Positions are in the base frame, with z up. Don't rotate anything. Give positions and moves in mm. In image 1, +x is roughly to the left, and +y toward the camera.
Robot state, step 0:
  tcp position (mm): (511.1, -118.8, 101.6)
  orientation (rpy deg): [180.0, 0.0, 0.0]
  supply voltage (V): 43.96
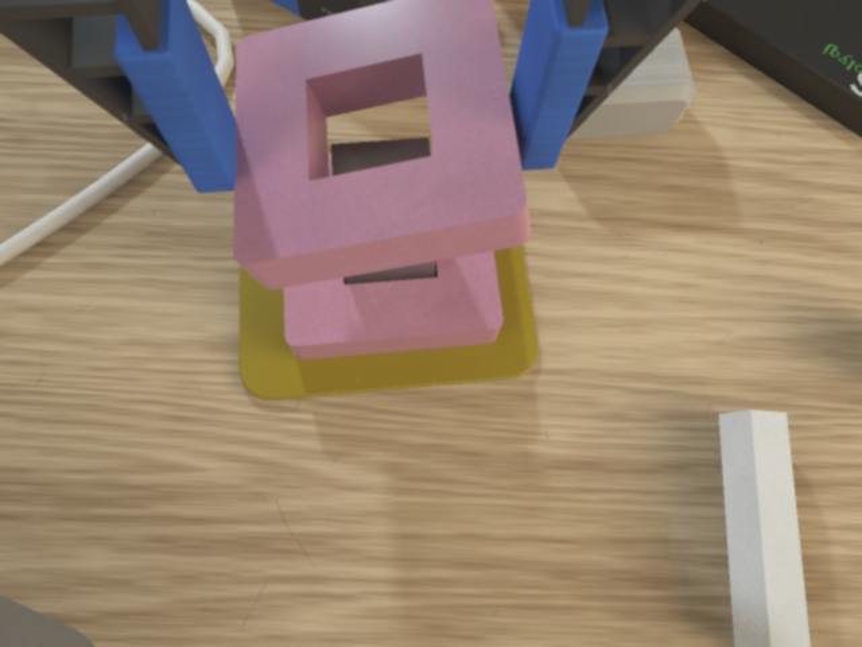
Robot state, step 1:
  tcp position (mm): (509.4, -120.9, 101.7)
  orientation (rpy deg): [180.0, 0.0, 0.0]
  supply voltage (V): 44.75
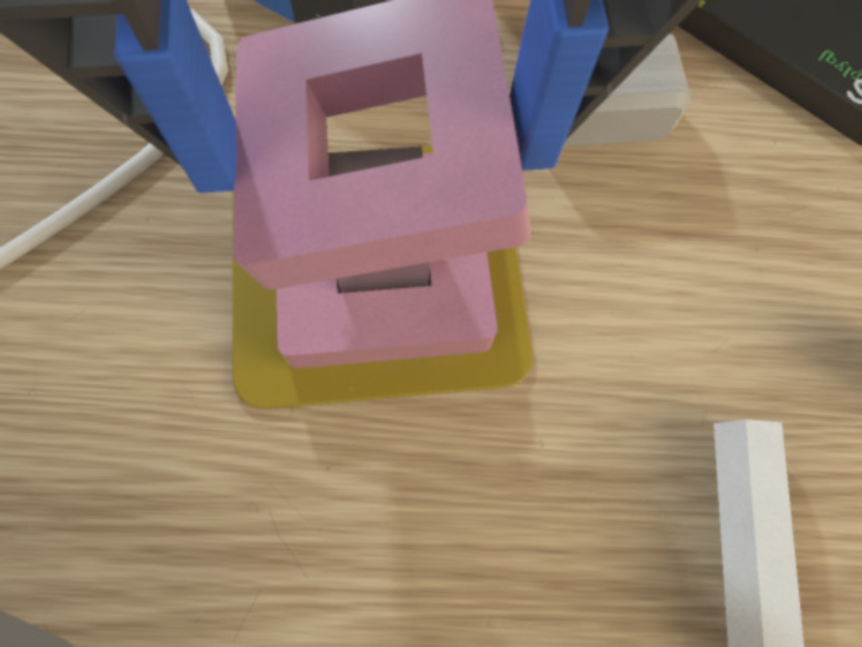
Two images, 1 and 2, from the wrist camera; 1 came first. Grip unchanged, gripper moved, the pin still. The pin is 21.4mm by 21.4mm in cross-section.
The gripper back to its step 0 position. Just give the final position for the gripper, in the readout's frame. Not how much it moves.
(511.1, -118.8, 101.6)
